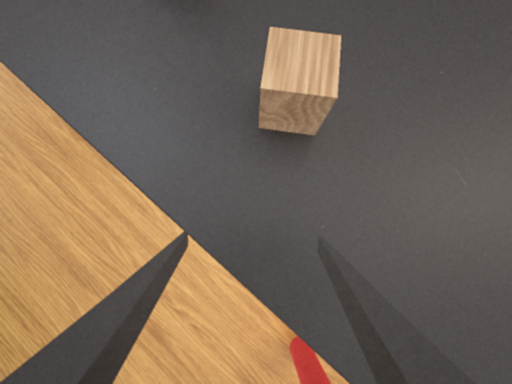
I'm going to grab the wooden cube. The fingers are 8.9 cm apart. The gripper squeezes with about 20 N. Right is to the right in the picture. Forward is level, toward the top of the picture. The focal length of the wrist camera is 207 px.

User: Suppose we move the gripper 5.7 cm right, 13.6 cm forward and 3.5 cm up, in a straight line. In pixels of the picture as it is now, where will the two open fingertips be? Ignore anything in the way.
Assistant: (272, 28) and (405, 34)

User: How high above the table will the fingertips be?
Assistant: 7.0 cm

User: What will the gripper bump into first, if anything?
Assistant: Nothing
